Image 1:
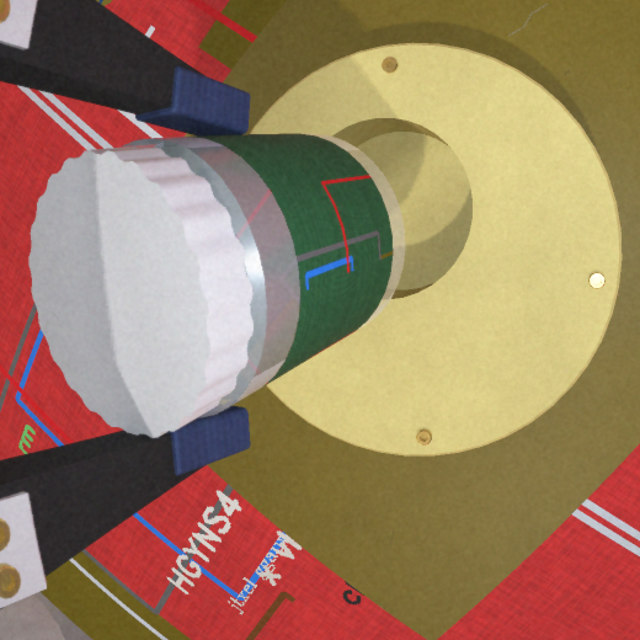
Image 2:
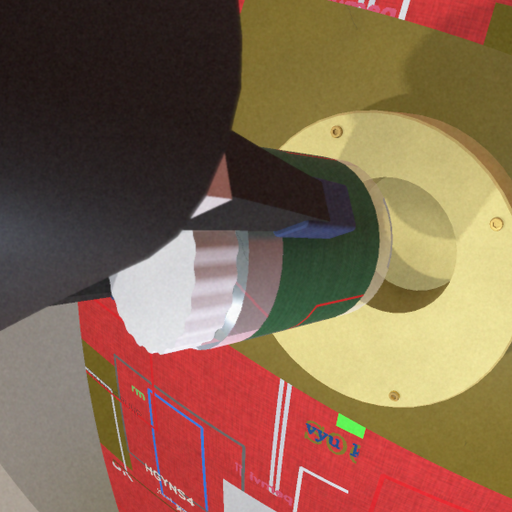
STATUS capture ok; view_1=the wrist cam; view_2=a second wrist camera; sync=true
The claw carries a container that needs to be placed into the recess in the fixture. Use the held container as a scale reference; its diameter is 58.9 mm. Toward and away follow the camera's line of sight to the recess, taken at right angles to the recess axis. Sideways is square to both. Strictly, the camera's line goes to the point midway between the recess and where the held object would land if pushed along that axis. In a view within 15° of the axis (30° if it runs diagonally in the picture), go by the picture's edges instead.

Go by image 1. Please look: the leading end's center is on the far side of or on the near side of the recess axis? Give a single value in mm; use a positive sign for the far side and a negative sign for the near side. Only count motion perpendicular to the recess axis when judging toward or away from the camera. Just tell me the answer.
13

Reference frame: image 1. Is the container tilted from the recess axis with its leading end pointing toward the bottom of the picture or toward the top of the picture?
up

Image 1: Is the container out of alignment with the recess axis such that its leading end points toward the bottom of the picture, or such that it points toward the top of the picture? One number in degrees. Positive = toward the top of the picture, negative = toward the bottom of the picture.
8

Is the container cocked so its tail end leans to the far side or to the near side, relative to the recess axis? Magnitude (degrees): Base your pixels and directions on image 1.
far side, 13 deg

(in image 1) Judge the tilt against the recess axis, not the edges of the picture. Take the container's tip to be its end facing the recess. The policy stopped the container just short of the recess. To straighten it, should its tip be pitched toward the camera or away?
Its tip should be pitched away from the camera.
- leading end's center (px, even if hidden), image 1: (315, 236)
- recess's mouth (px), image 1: (381, 208)
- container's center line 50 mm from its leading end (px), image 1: (198, 270)
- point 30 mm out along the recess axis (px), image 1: (356, 205)
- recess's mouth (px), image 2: (388, 247)
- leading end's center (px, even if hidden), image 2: (330, 237)
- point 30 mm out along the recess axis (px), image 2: (357, 266)
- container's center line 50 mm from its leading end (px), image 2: (223, 242)
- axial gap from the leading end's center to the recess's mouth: 27 mm
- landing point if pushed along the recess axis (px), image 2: (361, 223)
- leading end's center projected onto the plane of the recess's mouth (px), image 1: (343, 234)

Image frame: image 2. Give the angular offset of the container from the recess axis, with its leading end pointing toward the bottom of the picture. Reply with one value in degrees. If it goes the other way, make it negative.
14

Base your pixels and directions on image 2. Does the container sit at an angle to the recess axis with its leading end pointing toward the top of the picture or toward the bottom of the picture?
down
